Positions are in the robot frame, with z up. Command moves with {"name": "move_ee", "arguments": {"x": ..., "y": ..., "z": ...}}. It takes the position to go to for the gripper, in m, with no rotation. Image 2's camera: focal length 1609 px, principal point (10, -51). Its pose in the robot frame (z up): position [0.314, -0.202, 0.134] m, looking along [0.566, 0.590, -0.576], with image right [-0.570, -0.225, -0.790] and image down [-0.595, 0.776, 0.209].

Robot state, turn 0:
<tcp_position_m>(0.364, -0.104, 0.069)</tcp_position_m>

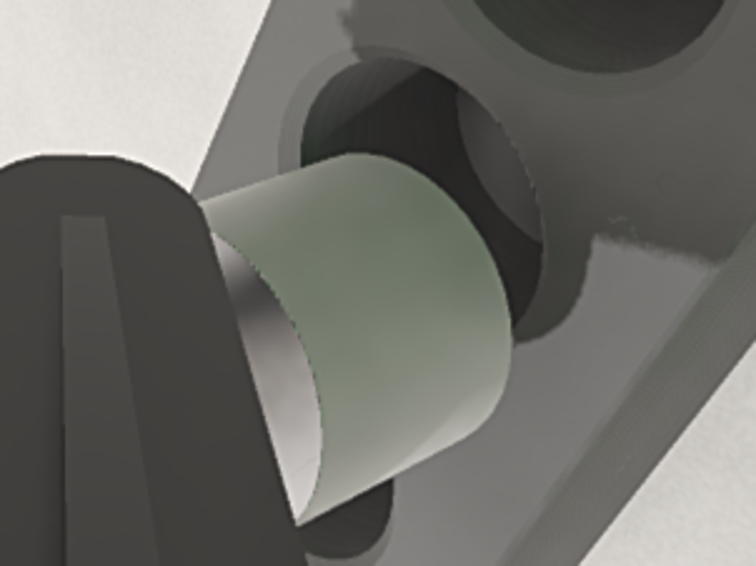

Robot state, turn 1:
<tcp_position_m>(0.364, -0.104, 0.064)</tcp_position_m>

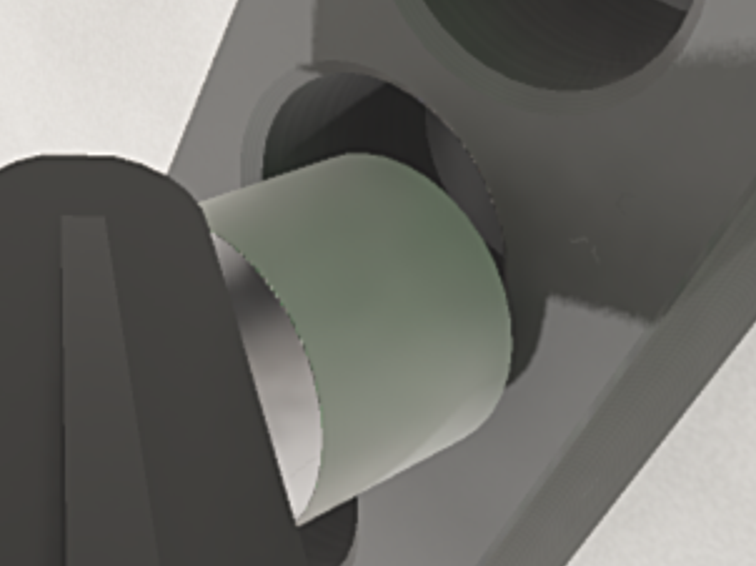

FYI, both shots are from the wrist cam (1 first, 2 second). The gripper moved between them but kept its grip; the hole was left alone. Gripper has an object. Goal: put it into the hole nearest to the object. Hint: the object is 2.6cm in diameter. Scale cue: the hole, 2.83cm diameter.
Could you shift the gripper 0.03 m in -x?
{"name": "move_ee", "arguments": {"x": 0.334, "y": -0.104, "z": 0.064}}
